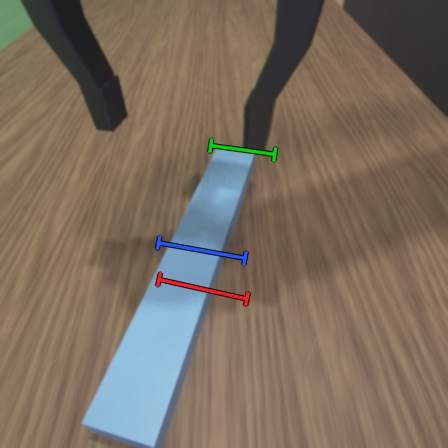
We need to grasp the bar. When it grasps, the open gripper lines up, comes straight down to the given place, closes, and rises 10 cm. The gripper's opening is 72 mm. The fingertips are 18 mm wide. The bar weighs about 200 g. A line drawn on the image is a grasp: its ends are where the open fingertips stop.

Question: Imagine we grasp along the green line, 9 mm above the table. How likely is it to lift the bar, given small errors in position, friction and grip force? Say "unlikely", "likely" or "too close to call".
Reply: unlikely

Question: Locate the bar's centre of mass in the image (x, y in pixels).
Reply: [198, 249]
